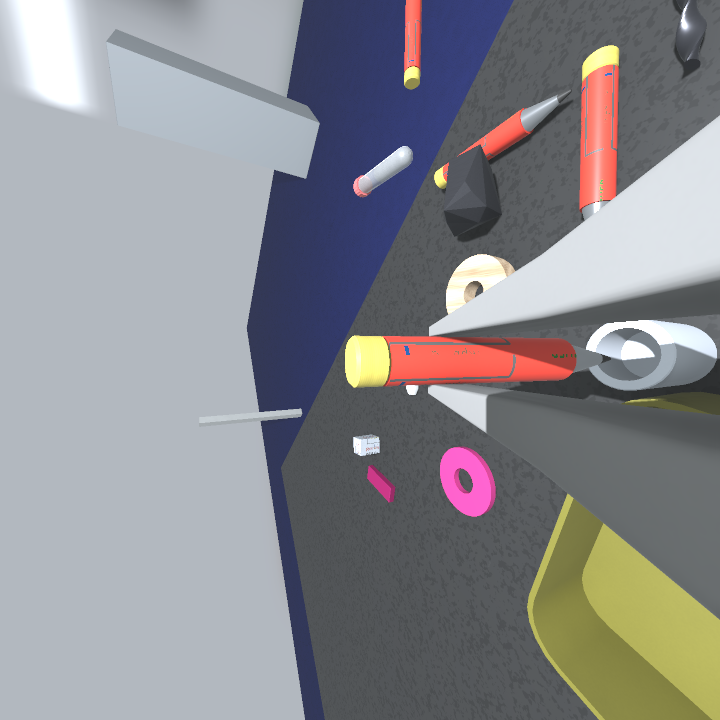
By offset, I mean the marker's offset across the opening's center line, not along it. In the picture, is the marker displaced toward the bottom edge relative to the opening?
Yes
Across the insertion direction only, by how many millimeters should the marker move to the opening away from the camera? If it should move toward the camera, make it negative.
-1.2 mm
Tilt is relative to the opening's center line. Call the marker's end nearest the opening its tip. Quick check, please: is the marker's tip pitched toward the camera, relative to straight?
Yes
